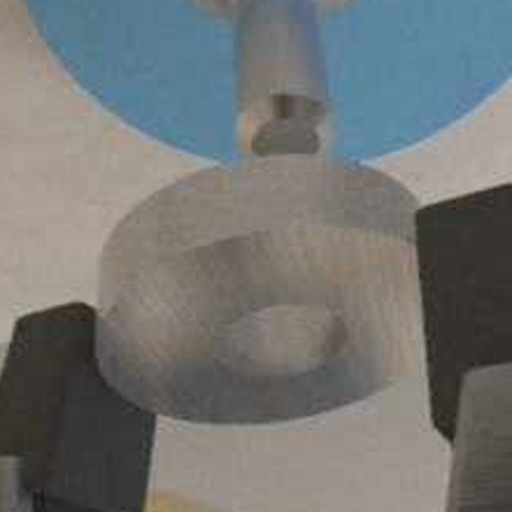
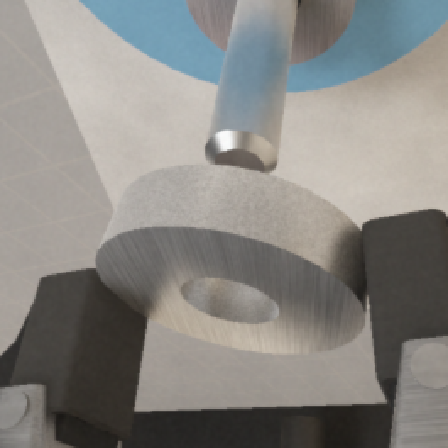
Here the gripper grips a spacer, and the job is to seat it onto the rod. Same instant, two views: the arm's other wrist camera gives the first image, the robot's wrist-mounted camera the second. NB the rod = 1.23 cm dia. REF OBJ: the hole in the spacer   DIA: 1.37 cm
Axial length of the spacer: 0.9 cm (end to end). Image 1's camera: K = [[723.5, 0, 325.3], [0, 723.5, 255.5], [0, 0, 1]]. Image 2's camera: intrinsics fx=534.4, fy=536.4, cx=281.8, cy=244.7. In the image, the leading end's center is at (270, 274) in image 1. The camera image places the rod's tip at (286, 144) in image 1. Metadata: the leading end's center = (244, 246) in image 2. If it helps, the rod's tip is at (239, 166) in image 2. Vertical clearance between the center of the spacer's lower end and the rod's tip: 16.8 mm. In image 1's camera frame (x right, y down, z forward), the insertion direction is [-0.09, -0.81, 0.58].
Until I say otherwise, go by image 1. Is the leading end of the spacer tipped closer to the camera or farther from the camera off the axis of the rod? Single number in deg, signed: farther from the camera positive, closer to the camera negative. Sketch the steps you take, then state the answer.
If it were straight, the spacer would be seen about 56° from end-on
It's seen about 54° from end-on
Its back end leans 56 - 54 = 2° closer to the camera, so its leading end points farther from the camera
=> 2
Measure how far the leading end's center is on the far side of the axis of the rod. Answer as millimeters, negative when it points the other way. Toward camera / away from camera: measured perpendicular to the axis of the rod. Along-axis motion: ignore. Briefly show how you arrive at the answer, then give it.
Image 1: leading end at (270, 274), rod at (286, 144)
Image 2: leading end at (244, 246), rod at (239, 166)
Let g be the gap along the axis, d the offset away from image 1's camera, and s the offset to the right in image 1
s ≈ -2.7 mm
In image 1 it looks 14.0 mm out along the axis: 0.71 g + 0.7 d + 0.02 s = 14.0
In image 2 it looks 11.1 mm out along the axis: 0.77 g - 0.64 d + 0.01 s = 11.1
Solving: g = 16.9 mm, d = 2.9 mm
=> 2.9
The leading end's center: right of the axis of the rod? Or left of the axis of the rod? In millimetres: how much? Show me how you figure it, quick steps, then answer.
Leading end at (270, 274), rod at (286, 144)
Gap along the axis ≈ 16.8 mm
Pushed straight on, it lands at (264, 161)
Its miss has a component of 22.3 px left
Scale that way ≈ 8.23 px/mm
Offset = 22.3 / 8.23 = 2.7 mm
=> 2.7 mm left
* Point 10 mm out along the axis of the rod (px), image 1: (291, 208)
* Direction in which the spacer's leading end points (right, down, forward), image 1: [-0.18, -0.78, 0.60]
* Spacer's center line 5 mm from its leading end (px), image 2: (236, 276)
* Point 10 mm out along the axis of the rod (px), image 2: (230, 215)
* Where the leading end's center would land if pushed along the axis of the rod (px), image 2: (257, 157)
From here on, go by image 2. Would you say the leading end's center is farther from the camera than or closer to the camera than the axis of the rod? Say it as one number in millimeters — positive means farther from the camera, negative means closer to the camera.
-2.9
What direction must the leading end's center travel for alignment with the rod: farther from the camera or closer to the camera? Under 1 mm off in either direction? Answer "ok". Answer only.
Farther
